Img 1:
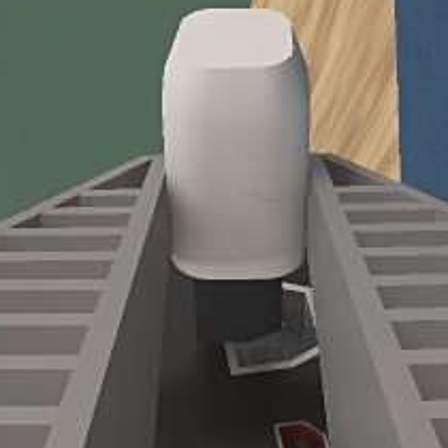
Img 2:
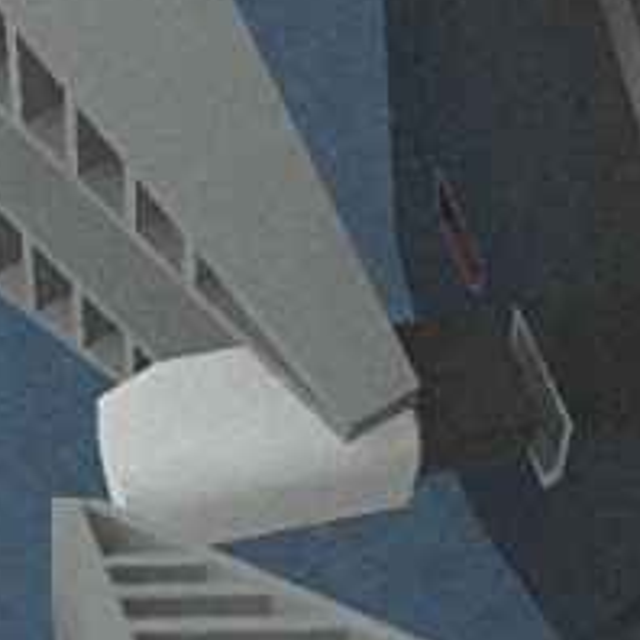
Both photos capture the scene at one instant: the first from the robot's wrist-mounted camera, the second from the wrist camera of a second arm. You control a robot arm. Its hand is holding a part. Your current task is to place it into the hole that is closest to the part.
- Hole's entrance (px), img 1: [271, 323]
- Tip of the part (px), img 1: [239, 305]
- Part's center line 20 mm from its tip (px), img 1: [237, 181]
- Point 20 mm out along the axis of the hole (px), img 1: [272, 203]
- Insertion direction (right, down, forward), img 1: [-0.01, 0.78, 0.62]
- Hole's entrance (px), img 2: [535, 406]
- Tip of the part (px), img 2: [509, 390]
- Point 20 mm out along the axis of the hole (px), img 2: [339, 445]
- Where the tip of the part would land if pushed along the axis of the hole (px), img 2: [542, 384]
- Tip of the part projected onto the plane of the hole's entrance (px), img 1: [239, 324]

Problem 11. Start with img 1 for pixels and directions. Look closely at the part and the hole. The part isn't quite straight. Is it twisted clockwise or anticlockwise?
clockwise

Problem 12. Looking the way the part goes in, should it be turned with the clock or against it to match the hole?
Against it

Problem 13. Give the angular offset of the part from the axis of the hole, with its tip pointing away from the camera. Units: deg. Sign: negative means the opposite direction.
0

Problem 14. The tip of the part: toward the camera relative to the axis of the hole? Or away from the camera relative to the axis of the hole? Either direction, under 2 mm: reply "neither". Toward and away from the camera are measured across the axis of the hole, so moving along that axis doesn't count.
neither
